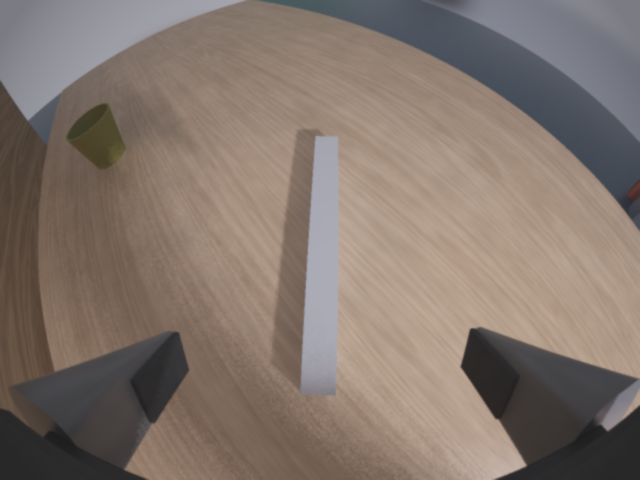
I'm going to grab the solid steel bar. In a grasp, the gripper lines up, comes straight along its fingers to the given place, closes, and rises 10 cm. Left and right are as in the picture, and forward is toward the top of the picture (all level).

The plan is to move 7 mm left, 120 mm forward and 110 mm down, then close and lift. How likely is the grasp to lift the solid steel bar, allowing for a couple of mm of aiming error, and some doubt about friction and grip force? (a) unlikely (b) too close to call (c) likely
b
